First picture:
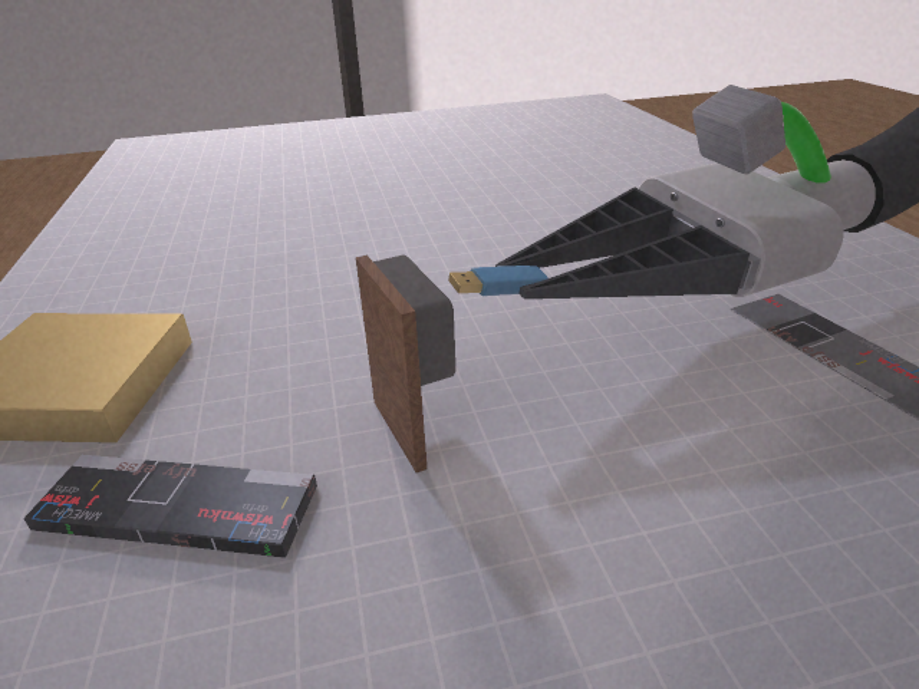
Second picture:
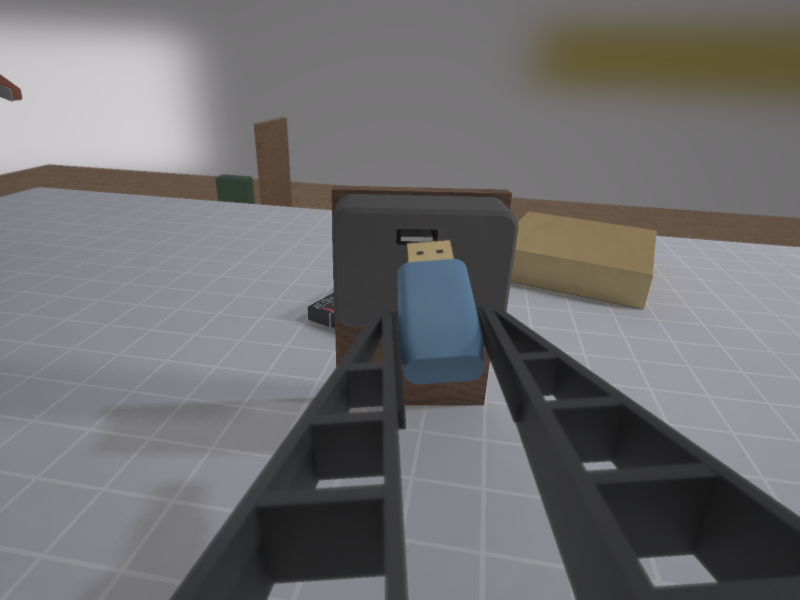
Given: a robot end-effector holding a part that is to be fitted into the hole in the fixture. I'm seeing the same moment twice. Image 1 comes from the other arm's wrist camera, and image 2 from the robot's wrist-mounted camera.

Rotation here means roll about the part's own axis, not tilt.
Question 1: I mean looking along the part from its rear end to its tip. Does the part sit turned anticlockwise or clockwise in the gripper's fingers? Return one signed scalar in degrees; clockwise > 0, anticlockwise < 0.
-2
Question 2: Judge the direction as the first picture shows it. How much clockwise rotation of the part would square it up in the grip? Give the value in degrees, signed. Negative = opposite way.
-2
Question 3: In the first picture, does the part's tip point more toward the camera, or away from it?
toward
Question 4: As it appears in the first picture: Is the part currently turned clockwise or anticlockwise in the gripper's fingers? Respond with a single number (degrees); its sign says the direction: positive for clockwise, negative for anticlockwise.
+2
